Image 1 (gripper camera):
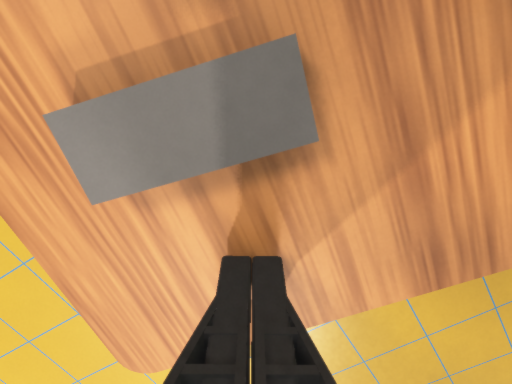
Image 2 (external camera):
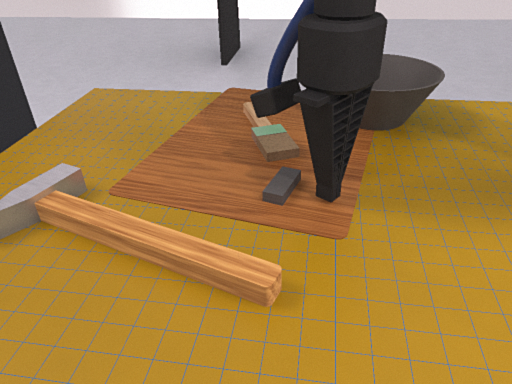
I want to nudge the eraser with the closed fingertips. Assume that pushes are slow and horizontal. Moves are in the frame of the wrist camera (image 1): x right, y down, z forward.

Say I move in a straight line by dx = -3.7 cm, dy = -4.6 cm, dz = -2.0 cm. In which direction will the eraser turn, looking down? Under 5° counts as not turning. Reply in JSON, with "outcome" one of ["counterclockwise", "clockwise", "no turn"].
{"outcome": "clockwise"}
